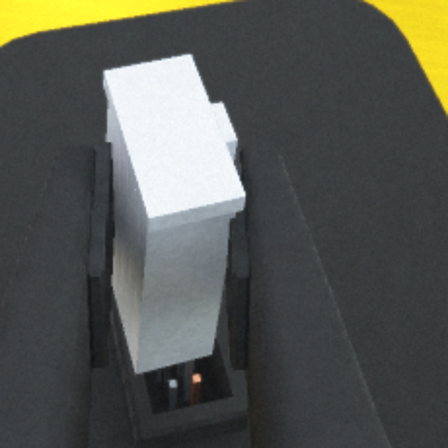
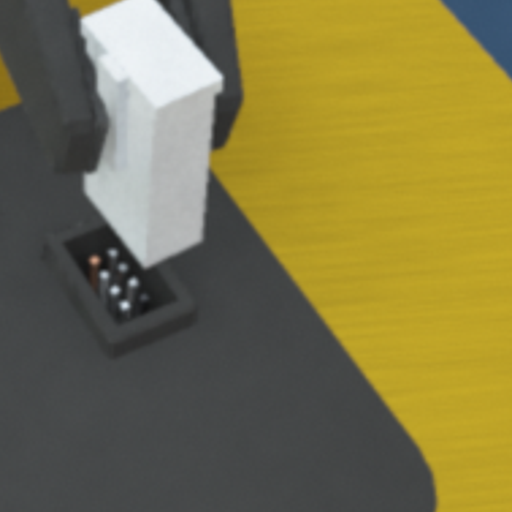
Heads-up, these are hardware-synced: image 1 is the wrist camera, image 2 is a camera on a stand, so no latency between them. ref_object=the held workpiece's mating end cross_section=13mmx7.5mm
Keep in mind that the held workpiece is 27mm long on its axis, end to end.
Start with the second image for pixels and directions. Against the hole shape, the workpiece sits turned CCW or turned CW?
CCW
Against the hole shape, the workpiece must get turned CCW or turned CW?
CW
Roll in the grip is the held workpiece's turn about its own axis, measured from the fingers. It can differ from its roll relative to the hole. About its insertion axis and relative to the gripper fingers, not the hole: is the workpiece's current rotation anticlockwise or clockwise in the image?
anticlockwise
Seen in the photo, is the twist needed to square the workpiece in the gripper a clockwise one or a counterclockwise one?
It's a clockwise twist.
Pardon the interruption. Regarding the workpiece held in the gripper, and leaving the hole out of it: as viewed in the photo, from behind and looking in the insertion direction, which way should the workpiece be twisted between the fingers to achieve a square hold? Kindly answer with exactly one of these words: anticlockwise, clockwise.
clockwise
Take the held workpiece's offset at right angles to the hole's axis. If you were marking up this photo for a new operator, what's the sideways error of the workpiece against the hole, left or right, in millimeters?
Right, 2.1 mm
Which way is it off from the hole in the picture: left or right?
Right
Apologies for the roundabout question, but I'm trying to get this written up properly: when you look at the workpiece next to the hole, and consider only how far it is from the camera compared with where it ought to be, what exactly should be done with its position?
Move it closer to the camera
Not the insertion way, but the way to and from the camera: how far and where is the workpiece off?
1.4 mm too far from the camera
